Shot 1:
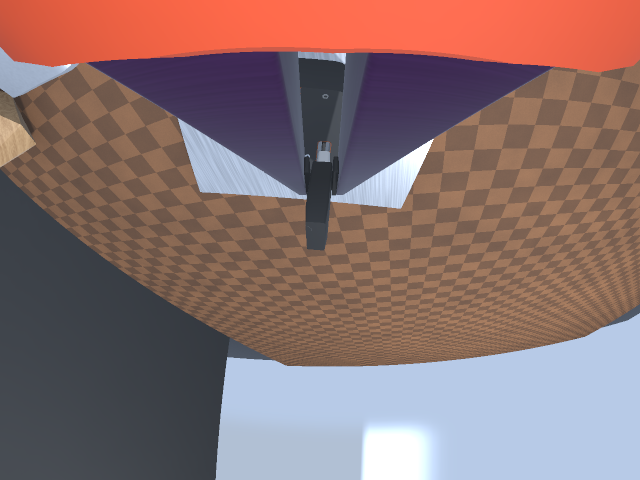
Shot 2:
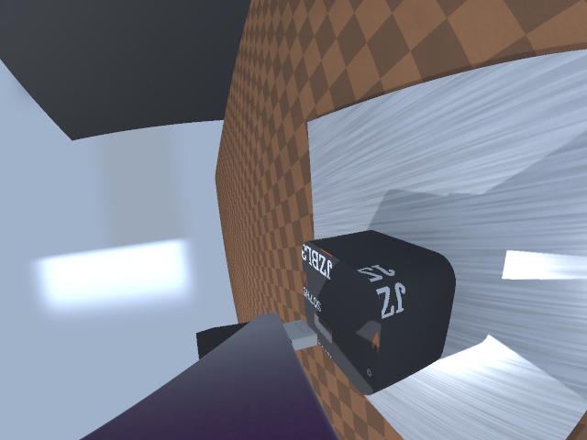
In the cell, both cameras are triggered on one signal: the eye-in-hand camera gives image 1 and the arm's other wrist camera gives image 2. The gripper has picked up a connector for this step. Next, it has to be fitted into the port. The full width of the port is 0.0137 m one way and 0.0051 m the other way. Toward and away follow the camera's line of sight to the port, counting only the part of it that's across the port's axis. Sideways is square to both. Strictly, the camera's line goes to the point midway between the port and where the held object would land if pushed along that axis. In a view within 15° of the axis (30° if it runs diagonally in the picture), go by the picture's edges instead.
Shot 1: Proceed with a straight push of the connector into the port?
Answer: Not yet. Tilt the connector's rear end 3° to the right, pivoting on its tip. Turn it 5° clockwise, as seen from its rear end. Move the connector 1 mm to the left and 1 mm nearer to the camera. Then push it straight in.
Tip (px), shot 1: [324, 162]
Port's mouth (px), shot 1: [323, 153]
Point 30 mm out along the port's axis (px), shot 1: [320, 209]
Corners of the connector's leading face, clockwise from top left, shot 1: [318, 150], [330, 150], [329, 174], [318, 173]
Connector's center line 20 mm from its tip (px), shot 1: [320, 198]
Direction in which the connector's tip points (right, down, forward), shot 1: [0.09, -0.83, 0.54]
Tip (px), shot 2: [309, 331]
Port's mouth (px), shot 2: [322, 327]
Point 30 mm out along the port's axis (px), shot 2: [236, 348]
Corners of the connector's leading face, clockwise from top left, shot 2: [301, 318], [317, 334], [318, 346], [302, 329]
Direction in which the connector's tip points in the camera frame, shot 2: [0.93, -0.09, 0.35]
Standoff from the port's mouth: 5 mm
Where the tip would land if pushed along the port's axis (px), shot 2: [321, 328]
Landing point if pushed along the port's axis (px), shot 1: [324, 155]
